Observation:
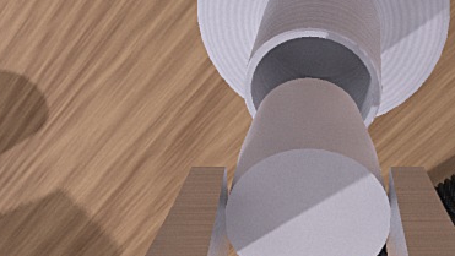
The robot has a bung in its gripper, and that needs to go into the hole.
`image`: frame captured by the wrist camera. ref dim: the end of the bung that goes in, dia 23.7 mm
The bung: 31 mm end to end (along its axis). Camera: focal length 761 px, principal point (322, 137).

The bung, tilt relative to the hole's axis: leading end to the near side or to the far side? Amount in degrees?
far side, 4 deg
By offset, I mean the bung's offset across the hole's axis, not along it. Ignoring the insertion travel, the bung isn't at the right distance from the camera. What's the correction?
Bring it closer to the camera.
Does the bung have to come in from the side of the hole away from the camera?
Yes
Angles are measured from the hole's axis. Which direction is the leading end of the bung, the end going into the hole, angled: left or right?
left
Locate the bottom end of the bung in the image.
(308, 126)
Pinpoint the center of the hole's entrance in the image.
(312, 92)
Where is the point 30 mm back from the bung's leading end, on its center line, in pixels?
(308, 218)
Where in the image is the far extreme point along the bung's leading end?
(301, 172)
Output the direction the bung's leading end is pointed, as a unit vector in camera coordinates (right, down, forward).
[-0.02, -0.48, 0.88]
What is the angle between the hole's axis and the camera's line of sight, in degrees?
29 deg
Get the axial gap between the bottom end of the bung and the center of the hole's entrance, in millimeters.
11.4 mm
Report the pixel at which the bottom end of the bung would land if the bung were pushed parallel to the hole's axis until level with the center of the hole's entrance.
(312, 97)
